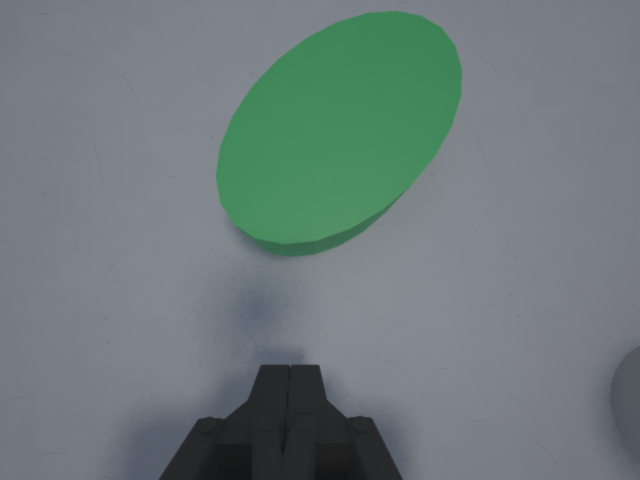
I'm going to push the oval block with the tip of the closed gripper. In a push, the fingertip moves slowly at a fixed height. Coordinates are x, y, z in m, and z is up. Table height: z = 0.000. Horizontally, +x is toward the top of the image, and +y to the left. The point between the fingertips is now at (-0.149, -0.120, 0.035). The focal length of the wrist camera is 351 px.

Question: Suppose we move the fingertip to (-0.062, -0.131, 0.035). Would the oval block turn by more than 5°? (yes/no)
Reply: yes

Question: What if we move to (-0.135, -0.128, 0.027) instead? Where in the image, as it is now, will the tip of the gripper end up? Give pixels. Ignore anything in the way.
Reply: (313, 342)

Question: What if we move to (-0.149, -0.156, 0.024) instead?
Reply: (389, 379)
